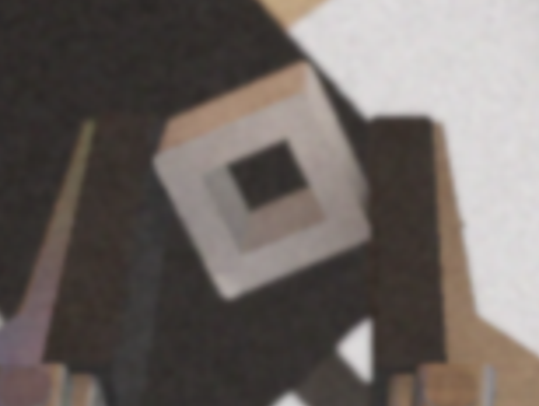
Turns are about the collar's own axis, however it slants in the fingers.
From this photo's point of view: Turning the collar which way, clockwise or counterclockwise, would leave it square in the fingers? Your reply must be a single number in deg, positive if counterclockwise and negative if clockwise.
-24.0

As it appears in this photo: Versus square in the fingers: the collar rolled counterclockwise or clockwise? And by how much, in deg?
24.0° counterclockwise

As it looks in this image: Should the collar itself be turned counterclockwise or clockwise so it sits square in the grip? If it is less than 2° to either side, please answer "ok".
clockwise
